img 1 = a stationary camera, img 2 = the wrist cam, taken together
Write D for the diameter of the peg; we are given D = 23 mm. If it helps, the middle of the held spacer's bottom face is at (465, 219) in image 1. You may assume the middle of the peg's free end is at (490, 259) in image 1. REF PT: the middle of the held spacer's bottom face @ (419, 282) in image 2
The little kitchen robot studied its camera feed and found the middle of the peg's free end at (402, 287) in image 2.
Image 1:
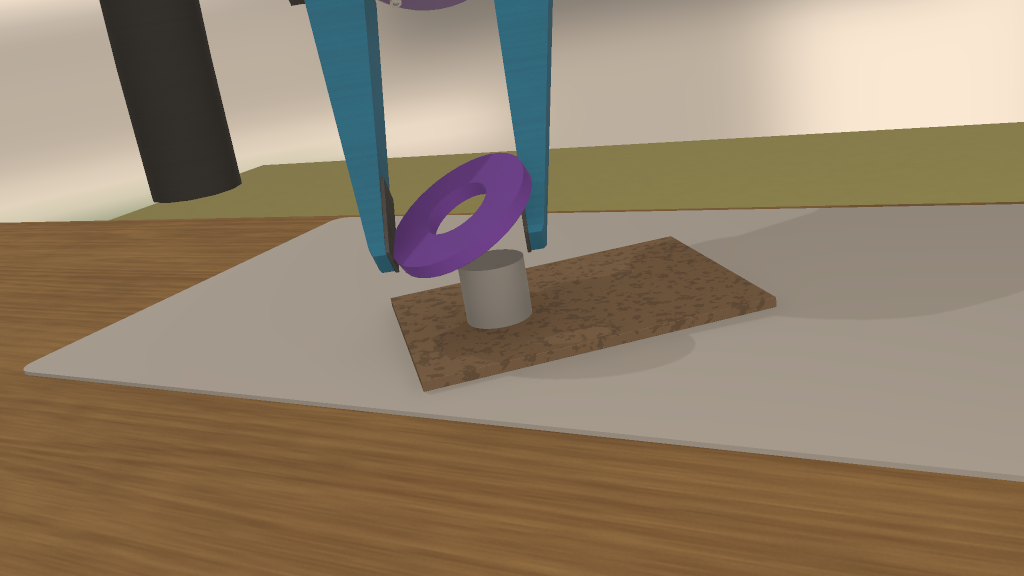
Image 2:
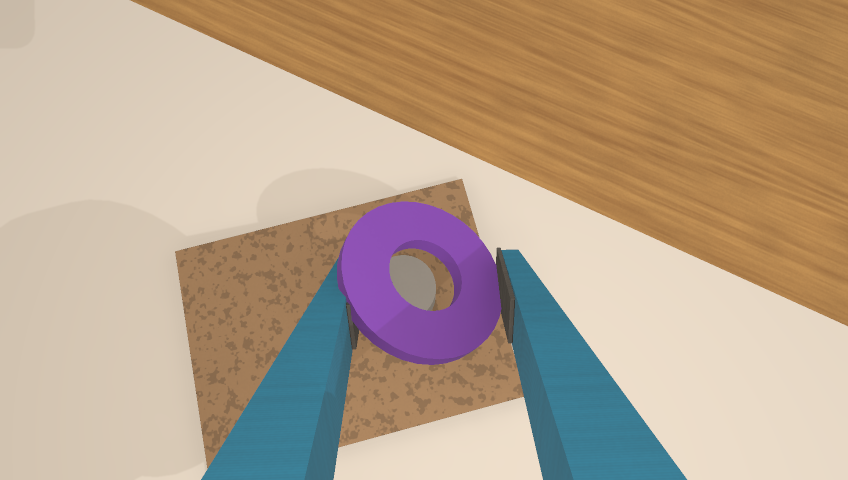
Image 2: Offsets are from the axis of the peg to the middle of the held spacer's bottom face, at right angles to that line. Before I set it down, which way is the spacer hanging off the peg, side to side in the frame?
Right

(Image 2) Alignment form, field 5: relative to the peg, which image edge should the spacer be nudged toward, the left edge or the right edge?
Left edge

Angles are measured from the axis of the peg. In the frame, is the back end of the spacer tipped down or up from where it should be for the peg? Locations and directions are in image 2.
up

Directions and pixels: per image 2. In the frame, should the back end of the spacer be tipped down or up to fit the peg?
down
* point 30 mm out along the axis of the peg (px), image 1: (475, 174)
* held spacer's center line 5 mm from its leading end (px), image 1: (456, 209)
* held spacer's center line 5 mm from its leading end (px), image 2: (425, 275)
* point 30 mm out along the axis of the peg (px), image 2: (396, 272)
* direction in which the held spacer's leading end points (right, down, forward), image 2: [-0.39, 0.50, 0.78]
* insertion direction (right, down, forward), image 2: [0.02, 0.24, 0.97]
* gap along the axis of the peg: 15.2 mm
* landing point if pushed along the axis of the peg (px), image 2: (420, 288)
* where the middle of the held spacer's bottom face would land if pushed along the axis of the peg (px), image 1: (472, 261)

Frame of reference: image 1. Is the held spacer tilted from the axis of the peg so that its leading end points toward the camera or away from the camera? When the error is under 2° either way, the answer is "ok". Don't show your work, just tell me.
away

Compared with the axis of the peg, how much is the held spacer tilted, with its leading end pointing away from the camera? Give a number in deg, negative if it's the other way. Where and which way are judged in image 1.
+16
